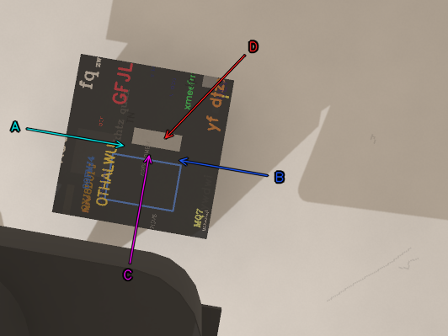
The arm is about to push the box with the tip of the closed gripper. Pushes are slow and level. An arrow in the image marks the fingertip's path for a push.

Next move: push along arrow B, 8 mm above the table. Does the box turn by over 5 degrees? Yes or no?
No

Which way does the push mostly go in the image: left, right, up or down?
left

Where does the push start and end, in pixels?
From (267, 175) to (180, 160)
